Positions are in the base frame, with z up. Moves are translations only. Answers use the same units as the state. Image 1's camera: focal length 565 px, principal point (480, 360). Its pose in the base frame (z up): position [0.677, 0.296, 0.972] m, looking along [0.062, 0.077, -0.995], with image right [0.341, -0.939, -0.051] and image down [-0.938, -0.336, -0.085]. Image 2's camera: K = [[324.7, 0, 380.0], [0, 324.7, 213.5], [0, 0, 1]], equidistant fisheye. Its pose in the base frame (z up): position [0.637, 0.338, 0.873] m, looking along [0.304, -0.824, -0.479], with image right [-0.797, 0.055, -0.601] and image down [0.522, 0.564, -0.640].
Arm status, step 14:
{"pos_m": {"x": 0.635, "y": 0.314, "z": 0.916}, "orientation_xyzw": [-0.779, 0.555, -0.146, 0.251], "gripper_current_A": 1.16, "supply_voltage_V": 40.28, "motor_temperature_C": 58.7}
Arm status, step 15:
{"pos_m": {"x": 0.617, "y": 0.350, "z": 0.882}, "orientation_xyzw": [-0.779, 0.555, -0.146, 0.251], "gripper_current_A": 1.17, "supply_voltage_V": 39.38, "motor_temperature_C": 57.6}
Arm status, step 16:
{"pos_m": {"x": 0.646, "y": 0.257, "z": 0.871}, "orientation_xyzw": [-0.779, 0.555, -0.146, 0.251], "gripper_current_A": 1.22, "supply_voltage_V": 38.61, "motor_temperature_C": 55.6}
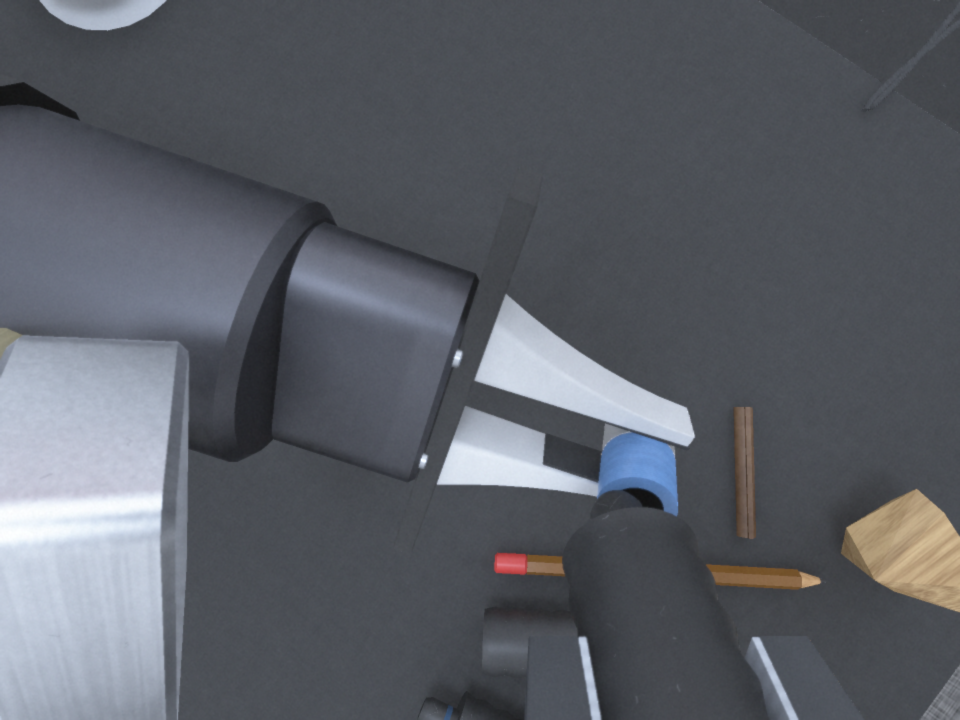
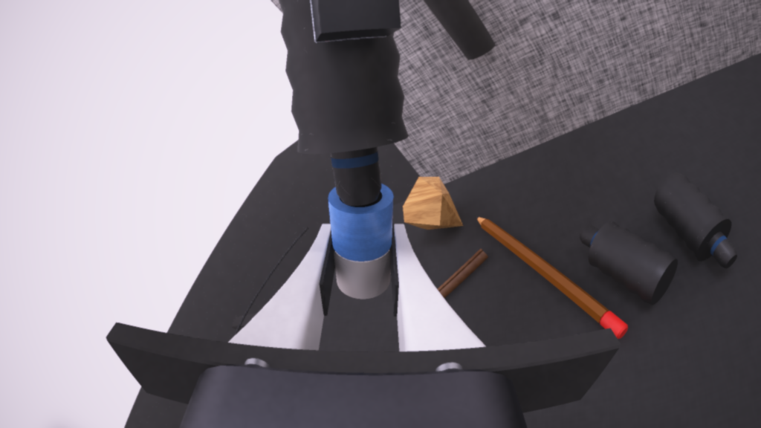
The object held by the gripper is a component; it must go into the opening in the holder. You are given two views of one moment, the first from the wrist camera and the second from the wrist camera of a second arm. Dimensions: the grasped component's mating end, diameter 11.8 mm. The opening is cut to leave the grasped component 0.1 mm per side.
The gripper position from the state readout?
{"x": 0.646, "y": 0.257, "z": 0.871}
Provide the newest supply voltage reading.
38.61 V
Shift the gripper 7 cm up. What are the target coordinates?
{"x": 0.646, "y": 0.257, "z": 0.941}
